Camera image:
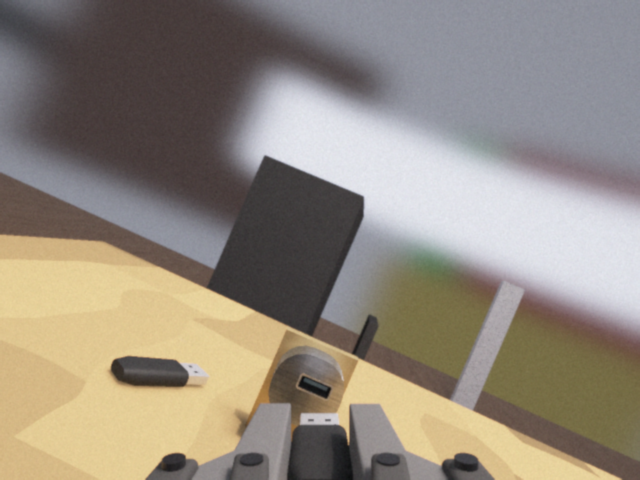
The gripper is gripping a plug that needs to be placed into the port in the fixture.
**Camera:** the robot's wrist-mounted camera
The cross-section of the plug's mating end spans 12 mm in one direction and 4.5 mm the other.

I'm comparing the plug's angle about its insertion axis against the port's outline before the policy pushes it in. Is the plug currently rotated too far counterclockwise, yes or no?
Yes.
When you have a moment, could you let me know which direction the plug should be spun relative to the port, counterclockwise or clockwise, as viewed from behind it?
Clockwise
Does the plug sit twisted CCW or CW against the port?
It sits twisted 23° CCW.
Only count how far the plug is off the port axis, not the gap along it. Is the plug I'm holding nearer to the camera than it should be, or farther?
It's farther than it should be.
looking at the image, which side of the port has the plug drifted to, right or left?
right
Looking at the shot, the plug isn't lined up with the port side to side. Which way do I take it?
Left
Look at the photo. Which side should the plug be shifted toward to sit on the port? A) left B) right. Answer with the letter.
A
